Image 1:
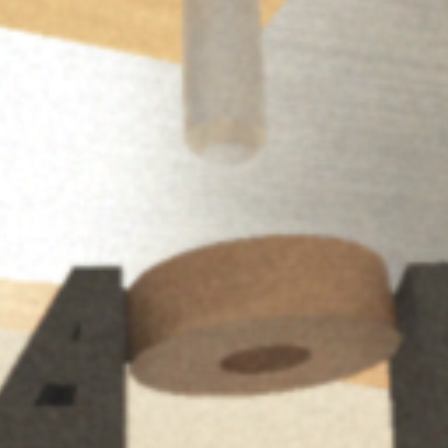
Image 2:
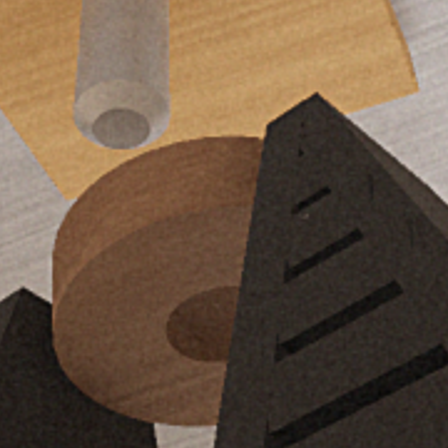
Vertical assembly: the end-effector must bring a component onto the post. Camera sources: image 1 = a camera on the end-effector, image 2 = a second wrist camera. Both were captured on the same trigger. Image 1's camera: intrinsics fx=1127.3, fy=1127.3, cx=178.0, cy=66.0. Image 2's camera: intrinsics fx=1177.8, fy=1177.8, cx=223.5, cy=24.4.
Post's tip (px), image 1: (226, 154)
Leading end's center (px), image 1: (255, 284)
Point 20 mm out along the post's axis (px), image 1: (235, 373)
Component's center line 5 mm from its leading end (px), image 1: (262, 338)
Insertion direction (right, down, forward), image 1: [-0.01, -0.84, 0.54]
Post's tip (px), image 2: (121, 129)
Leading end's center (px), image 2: (213, 251)
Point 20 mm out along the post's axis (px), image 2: (113, 341)
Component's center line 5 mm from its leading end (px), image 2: (221, 303)
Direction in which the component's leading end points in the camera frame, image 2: [-0.12, -0.60, 0.79]
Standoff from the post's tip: 9.5 mm
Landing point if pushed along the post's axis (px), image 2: (209, 160)
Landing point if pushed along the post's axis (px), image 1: (250, 191)
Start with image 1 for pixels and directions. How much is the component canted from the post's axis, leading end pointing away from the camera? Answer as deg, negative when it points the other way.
-2
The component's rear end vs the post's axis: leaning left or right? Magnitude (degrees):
Right, 4 degrees
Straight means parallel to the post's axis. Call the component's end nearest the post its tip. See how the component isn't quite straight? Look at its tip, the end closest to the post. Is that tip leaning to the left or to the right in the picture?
Left
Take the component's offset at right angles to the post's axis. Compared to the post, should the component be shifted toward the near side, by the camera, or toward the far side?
Toward the near side, 7.7 mm.
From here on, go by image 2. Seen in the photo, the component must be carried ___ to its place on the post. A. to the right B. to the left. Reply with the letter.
B
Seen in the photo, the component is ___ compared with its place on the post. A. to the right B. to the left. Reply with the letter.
A
